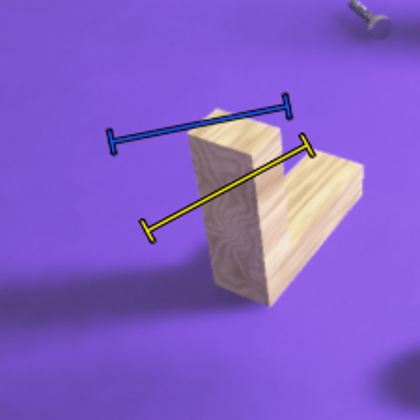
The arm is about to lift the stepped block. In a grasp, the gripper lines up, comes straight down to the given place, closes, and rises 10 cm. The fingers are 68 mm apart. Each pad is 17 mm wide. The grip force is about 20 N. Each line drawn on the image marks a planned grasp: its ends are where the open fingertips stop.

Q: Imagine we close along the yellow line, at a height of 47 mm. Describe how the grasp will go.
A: It's held firmly, and lifts cleanly.
